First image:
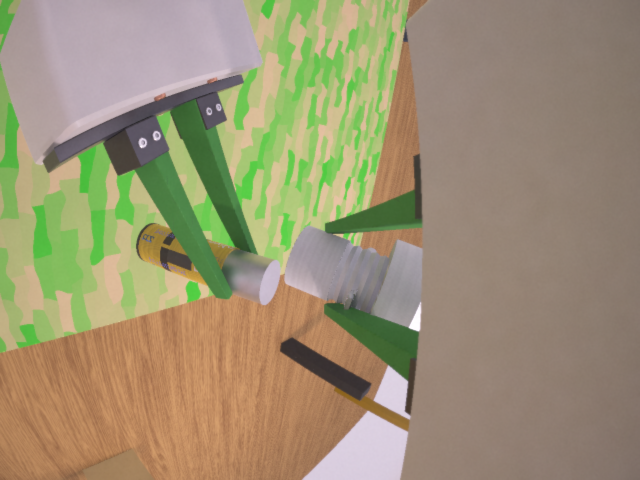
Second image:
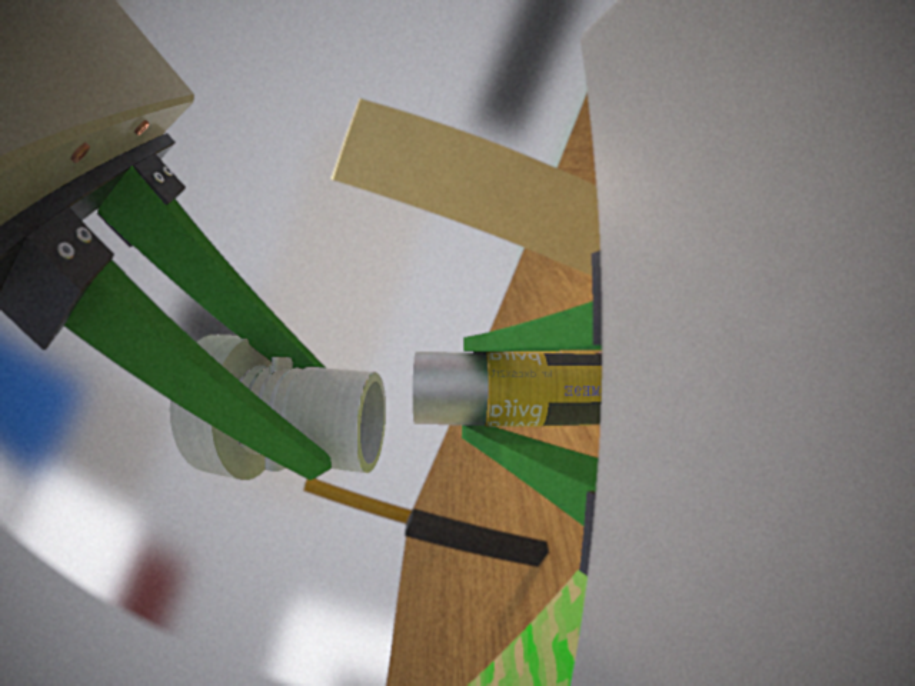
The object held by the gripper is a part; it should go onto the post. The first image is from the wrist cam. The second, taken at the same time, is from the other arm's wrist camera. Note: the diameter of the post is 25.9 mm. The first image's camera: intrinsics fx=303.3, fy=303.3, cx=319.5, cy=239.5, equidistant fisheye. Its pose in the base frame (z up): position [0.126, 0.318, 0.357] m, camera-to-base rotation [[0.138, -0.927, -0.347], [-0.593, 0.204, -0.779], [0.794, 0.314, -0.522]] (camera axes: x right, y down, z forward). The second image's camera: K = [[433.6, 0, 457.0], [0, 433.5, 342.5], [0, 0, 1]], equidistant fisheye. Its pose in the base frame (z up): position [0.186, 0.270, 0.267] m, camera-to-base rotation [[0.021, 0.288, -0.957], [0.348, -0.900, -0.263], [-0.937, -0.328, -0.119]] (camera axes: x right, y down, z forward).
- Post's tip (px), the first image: (270, 282)
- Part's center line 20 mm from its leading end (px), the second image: (316, 416)
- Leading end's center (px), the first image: (298, 254)
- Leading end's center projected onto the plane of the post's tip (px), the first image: (276, 249)
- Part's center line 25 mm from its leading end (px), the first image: (342, 272)
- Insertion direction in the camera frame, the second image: [1.00, 0.02, 0.03]
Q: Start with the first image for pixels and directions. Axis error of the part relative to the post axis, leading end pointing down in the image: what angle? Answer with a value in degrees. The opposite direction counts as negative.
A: -6
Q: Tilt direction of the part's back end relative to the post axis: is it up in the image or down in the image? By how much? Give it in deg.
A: 6° down
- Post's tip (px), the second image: (415, 387)
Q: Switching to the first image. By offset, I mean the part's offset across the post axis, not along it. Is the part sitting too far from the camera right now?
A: No
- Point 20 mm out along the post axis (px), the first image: (304, 292)
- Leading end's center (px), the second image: (373, 422)
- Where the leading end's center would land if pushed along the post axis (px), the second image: (411, 423)
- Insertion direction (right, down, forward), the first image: [-0.94, -0.23, 0.24]
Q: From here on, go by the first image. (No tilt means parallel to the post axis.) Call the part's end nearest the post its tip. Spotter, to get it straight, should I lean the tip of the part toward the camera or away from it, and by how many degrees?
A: Away from the camera, 4°
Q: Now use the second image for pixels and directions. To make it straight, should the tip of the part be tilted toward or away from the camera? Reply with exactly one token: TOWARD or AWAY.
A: AWAY
